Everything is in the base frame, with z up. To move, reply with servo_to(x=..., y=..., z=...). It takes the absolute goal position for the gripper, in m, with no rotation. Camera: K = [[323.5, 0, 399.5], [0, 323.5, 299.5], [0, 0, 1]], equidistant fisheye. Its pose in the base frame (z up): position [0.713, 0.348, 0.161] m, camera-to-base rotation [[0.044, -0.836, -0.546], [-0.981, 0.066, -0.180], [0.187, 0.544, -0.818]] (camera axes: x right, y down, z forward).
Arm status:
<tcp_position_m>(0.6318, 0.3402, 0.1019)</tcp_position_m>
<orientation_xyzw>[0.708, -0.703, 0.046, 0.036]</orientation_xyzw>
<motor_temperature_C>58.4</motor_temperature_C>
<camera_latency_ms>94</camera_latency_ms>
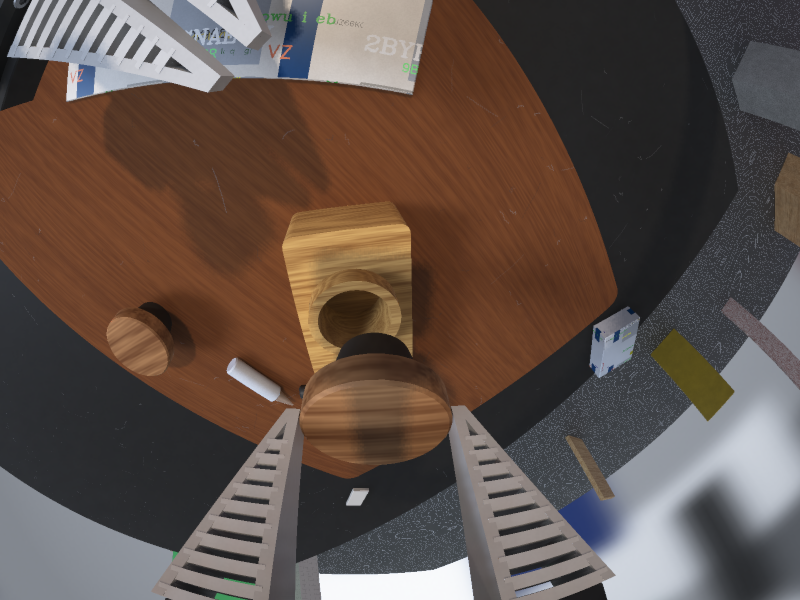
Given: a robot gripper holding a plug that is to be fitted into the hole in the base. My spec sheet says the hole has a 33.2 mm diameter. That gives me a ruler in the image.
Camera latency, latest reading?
94 ms
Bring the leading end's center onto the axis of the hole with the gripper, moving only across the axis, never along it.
servo_to(x=0.6258, y=0.3449, z=0.1019)
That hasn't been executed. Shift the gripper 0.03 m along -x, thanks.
servo_to(x=0.6018, y=0.3402, z=0.1019)
